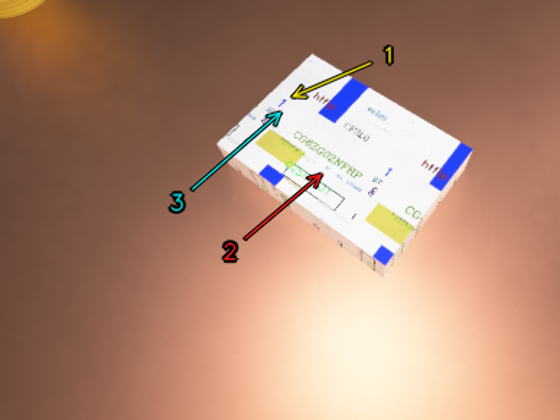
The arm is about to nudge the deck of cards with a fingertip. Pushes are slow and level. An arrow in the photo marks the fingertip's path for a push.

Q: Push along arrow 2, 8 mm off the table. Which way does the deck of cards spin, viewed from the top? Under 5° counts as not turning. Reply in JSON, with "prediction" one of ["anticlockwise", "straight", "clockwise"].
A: {"prediction": "straight"}
